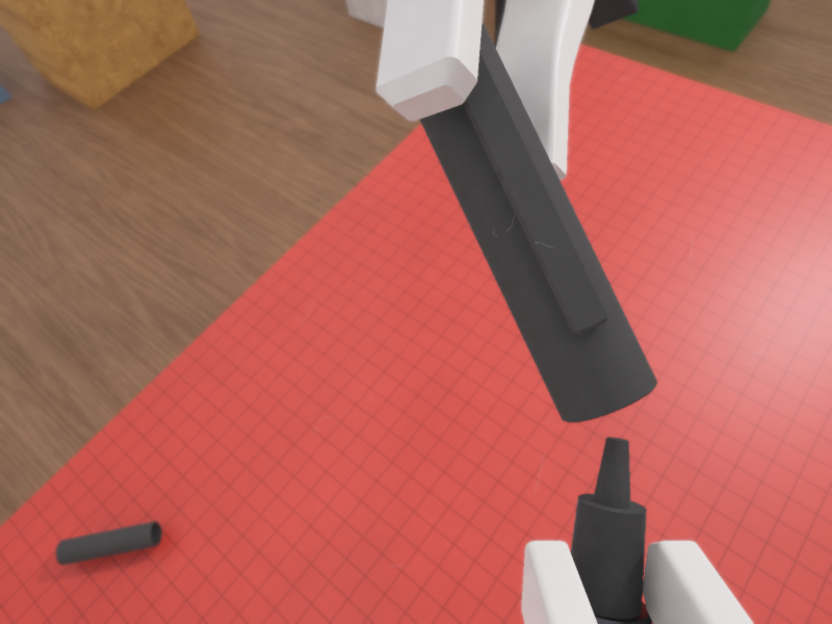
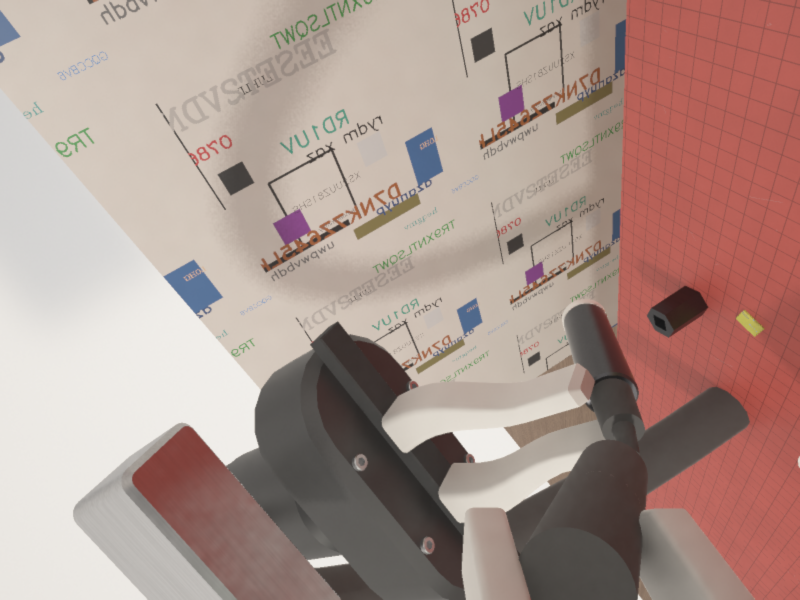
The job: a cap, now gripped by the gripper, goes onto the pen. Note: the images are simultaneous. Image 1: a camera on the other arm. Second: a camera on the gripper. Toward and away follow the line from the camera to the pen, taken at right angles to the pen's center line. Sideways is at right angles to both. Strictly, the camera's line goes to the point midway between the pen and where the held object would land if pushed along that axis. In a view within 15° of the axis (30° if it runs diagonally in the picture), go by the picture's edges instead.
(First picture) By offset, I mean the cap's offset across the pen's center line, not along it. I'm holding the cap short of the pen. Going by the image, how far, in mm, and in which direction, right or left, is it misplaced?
1.6 mm, left
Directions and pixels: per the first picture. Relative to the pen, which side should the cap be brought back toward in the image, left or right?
Right
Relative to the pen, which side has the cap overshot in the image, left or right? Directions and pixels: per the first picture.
Left
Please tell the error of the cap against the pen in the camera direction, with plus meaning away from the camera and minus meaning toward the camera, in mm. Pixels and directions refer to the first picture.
-5.2 mm
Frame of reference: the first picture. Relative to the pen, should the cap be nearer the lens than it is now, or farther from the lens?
Farther
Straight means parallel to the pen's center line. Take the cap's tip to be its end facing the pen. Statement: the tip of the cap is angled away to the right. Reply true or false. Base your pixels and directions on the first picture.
true
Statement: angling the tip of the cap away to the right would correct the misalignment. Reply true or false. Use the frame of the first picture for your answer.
false
